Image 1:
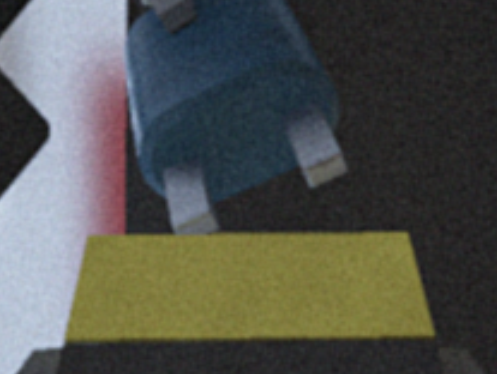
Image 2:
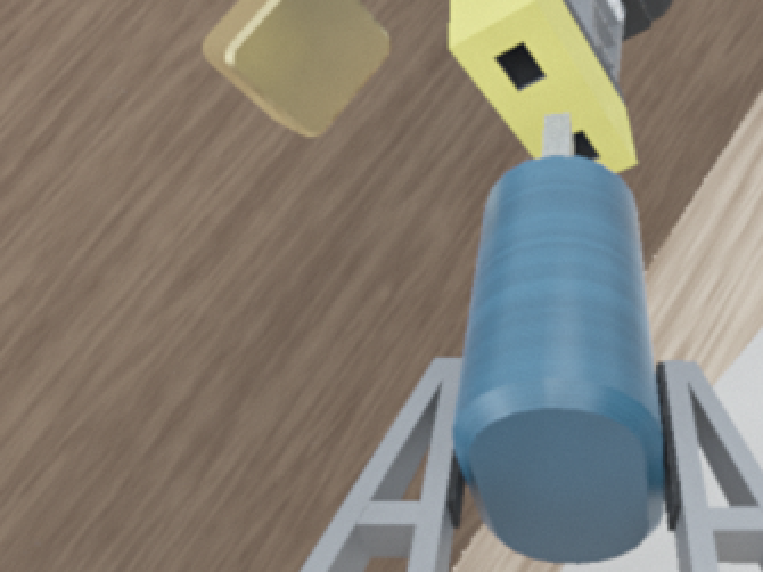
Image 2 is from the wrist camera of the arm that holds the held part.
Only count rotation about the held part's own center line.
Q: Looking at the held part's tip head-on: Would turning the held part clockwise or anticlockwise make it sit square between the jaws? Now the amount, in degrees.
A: 7 deg anticlockwise
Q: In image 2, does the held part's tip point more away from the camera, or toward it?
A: Away
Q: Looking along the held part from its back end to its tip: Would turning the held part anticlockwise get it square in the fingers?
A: No
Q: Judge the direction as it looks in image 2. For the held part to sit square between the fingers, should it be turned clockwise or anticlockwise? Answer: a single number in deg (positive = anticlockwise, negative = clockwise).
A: -7
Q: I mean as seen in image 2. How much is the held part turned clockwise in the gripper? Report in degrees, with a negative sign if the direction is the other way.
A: -7
